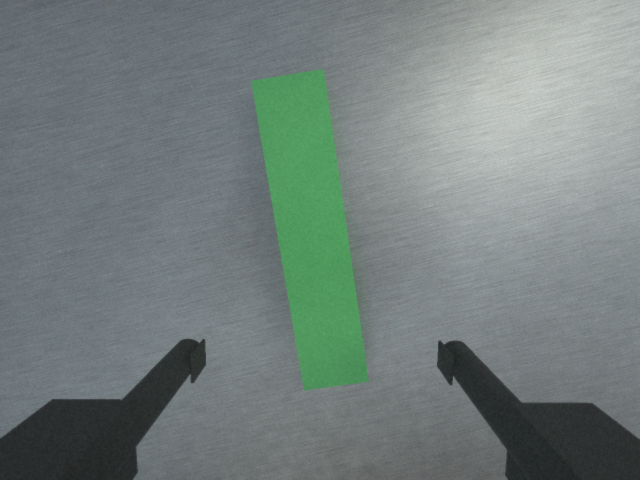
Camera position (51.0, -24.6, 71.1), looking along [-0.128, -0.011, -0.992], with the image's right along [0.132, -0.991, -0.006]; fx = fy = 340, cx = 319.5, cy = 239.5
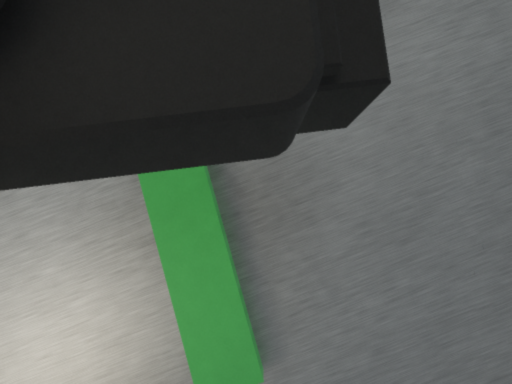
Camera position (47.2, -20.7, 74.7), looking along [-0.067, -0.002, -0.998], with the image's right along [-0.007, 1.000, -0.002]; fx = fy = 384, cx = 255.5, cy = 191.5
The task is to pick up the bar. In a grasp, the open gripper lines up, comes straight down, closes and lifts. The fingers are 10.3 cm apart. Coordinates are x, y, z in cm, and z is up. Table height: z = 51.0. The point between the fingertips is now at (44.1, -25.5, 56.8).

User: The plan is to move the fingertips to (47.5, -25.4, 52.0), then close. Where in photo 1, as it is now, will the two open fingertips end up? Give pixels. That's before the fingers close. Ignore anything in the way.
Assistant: (236, 258) and (417, 258)

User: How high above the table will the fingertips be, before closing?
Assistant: 1.0 cm

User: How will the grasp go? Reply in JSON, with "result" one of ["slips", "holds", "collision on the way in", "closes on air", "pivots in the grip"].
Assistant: {"result": "holds"}
